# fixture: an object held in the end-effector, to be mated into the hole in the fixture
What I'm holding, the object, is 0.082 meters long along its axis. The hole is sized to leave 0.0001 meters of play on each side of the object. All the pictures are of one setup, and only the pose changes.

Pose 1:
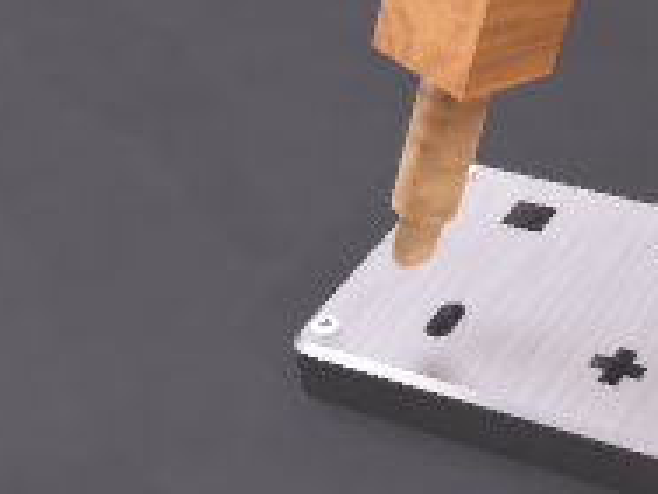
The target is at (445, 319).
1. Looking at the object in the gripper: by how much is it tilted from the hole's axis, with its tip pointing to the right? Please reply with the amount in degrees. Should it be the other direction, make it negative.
-18
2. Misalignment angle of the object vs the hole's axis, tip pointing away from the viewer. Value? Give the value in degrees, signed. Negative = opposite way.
-3
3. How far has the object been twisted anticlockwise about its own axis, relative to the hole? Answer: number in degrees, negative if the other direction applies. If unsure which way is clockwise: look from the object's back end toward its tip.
-13

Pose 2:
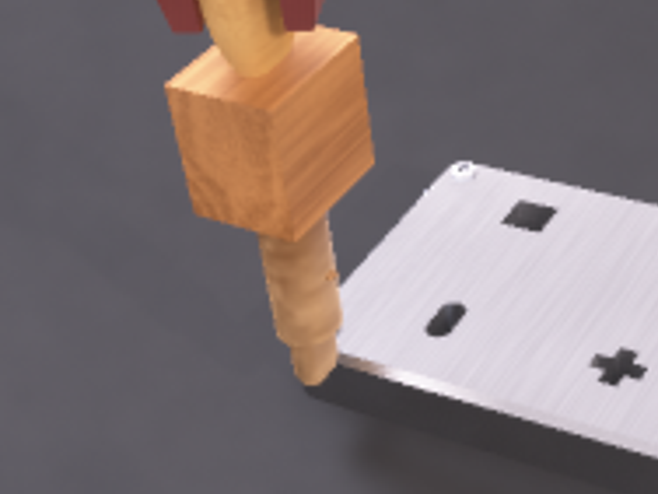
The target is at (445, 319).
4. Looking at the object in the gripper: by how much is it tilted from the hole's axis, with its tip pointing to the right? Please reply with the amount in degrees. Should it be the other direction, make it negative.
0
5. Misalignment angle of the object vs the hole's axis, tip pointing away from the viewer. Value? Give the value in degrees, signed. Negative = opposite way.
0
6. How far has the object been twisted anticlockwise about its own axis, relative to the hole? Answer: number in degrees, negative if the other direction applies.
-1

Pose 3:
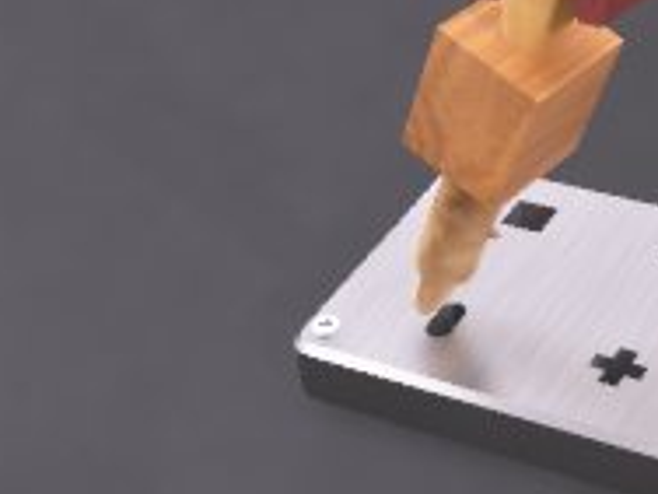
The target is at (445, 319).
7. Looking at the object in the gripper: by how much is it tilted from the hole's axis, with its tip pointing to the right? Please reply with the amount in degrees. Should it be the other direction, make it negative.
-19
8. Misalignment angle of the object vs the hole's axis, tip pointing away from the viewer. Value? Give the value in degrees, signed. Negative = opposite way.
12
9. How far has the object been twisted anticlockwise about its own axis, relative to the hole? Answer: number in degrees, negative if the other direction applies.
-9

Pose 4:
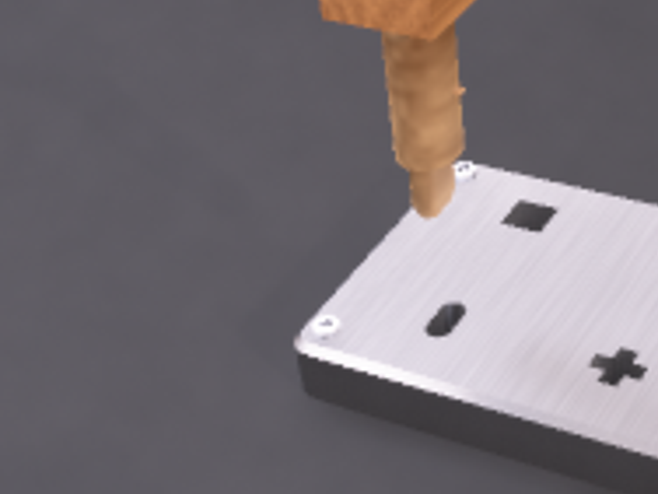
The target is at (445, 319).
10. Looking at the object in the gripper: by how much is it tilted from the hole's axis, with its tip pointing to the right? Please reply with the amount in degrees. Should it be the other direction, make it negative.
0
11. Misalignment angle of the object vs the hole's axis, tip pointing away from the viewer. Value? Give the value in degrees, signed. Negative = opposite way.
0
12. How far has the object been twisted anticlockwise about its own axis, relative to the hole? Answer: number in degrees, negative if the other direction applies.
0

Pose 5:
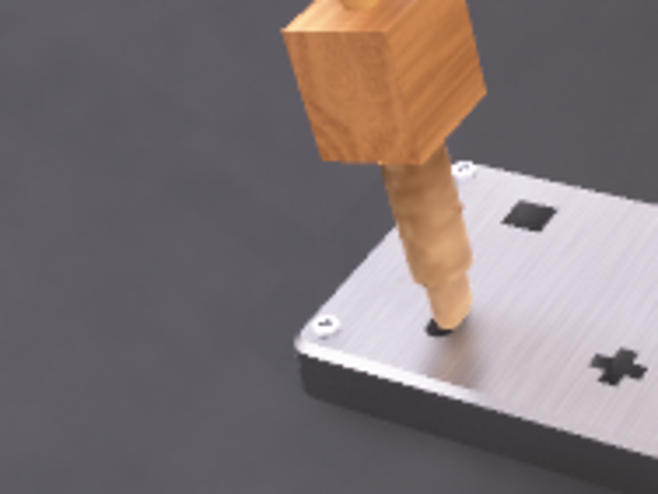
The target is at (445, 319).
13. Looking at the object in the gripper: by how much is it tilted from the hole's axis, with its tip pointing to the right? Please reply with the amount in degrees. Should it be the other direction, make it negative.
8
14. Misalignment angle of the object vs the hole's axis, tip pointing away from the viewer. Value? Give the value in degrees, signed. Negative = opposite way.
-5
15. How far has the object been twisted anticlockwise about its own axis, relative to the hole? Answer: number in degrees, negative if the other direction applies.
1
